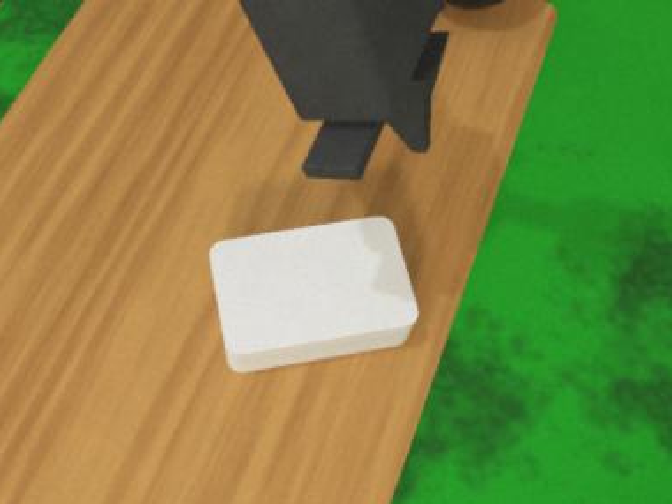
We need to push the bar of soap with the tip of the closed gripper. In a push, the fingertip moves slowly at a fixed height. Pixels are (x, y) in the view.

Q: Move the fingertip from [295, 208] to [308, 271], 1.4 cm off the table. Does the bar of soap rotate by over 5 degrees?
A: No
